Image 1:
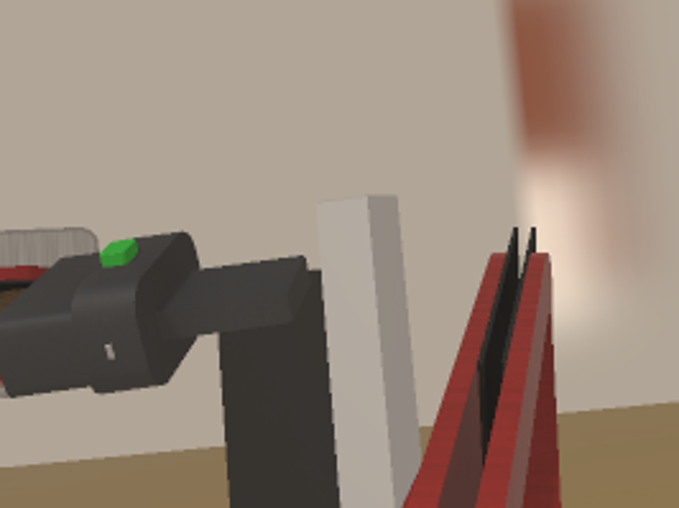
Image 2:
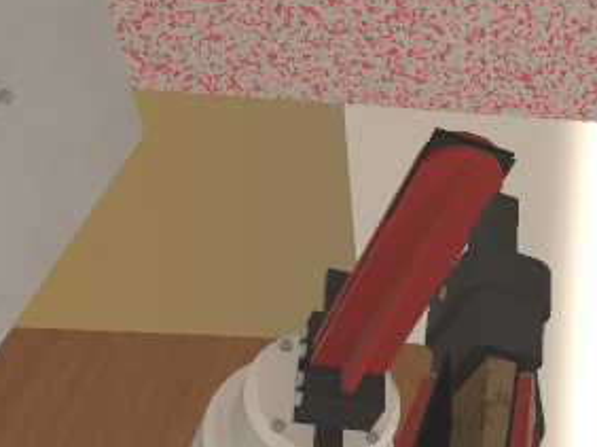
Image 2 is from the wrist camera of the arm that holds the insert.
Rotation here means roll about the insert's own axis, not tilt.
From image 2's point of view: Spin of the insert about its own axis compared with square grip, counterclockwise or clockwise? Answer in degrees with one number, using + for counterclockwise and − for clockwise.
-29
